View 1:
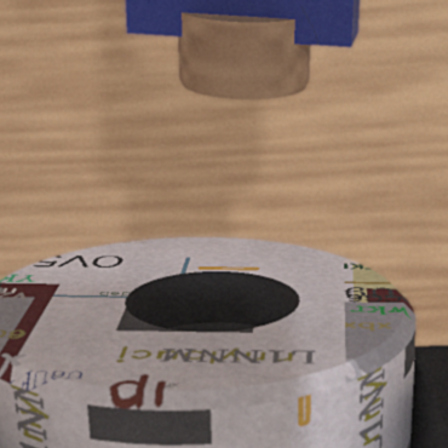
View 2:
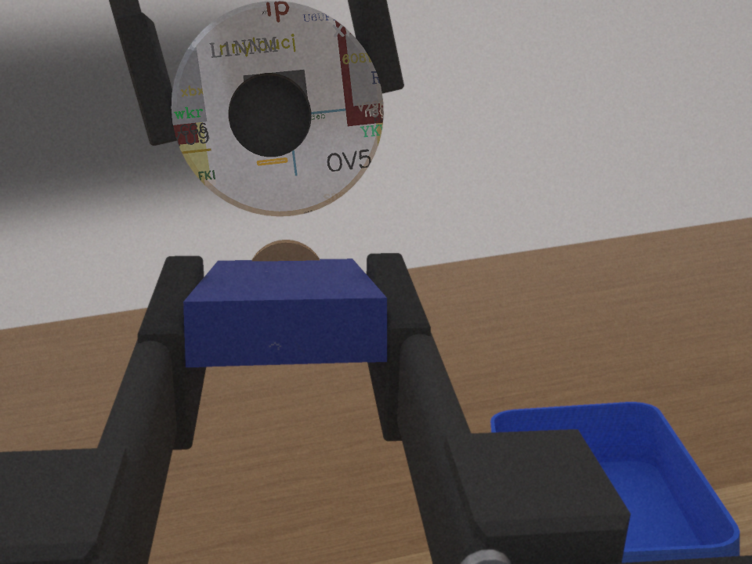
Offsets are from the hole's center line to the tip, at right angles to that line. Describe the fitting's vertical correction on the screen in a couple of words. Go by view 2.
Move it up
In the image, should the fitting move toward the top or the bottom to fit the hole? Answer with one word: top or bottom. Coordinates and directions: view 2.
top
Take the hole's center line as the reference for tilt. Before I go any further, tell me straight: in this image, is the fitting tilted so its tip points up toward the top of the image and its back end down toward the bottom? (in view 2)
No
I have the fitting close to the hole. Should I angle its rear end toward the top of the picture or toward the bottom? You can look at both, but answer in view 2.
Bottom
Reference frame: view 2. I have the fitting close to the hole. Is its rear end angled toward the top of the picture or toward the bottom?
Top
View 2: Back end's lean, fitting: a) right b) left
b
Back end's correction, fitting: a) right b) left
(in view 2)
a
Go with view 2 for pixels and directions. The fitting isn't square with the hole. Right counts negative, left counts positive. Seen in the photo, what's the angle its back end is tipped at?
1.6°
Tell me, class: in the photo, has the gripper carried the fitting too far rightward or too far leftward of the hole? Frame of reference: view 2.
It has carried it too far rightward.
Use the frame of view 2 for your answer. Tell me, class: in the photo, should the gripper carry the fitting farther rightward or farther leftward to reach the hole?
It should carry it farther leftward.
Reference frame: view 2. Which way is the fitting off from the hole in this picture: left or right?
right
